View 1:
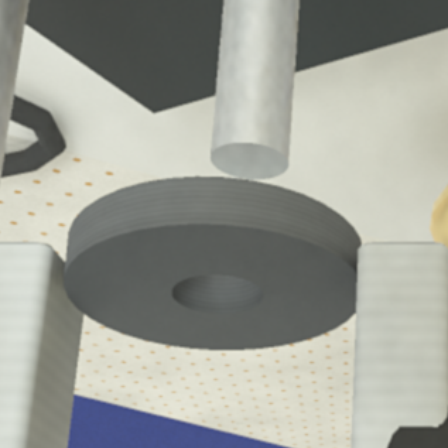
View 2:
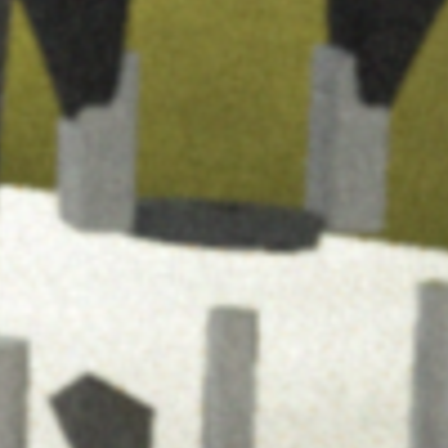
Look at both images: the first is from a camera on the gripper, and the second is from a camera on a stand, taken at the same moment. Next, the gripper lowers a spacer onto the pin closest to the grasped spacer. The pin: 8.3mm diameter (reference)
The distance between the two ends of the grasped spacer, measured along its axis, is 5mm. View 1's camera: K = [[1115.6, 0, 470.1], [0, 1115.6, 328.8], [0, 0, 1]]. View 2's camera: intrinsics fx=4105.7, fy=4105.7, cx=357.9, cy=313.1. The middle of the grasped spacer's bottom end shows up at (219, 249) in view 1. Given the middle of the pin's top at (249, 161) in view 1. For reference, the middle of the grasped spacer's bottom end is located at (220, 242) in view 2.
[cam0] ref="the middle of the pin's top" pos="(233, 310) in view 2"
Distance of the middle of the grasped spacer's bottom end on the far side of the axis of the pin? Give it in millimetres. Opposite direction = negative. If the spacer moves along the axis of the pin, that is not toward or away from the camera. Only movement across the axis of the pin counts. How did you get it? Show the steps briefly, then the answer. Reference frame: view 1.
View 1: leading end at (219, 249), pin at (249, 161)
View 2: leading end at (220, 242), pin at (233, 310)
Let g be the gap along the axis, d the offset away from view 1's camera, and s the offset to the right in view 1
s ≈ -2.4 mm
In view 1 it looks 9.4 mm out along the axis: 0.88 g + 0.47 d + 0.01 s = 9.4
In view 2 it looks 10.0 mm out along the axis: 0.98 g - 0.18 d + 0.01 s = 10.0
Solving: g = 10.4 mm, d = 0.7 mm
Answer: 0.7
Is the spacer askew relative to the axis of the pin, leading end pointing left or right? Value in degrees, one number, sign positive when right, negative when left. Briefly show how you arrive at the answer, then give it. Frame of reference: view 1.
Leading end at (219, 249)
10 mm back along its center line: (216, 337)
If it were straight, that would be at (212, 340)
The difference has a component of 4.1 px right
At about 10.12 px/mm, that's 4.1 / 10.12 = 0.4 mm
Its tail end leans asin(0.4 / 10) = 2° that way, so its leading end points left
Answer: -2
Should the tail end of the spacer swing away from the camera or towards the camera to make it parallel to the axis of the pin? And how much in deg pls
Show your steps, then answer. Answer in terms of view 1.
If it were straight, the spacer would be seen about 67° from end-on
It's seen about 63° from end-on
Its tail end leans 67 - 63 = 4° towards the camera, so its leading end points away from the camera
Answer: 4° away
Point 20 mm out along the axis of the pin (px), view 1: (236, 336)
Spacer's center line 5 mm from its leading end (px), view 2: (223, 209)
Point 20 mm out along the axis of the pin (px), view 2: (239, 178)
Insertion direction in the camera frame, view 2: [-0.05, 0.98, 0.18]
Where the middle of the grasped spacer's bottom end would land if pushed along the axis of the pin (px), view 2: (217, 310)
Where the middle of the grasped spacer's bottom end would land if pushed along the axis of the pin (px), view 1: (226, 161)
